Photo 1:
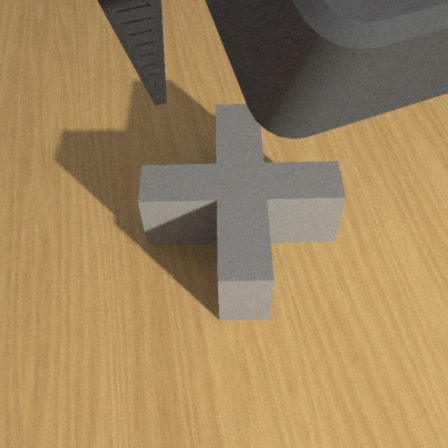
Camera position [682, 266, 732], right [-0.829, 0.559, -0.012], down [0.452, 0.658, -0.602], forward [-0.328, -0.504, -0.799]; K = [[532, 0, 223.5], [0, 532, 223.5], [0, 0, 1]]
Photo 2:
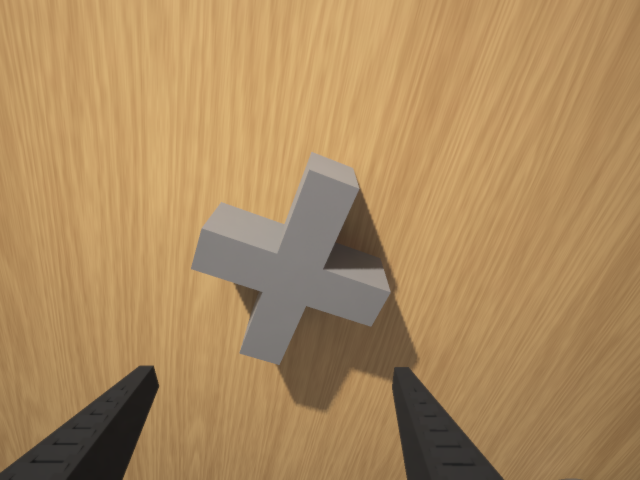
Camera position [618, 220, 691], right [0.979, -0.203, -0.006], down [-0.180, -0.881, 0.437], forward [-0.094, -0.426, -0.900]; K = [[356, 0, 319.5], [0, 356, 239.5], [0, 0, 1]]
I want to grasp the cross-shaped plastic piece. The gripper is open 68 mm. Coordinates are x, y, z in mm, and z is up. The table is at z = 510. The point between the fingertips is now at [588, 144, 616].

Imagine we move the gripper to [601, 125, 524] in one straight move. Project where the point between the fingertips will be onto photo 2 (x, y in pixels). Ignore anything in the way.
[327, 265]

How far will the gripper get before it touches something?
About 75 mm

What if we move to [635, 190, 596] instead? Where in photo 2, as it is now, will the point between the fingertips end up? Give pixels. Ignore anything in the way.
[407, 171]
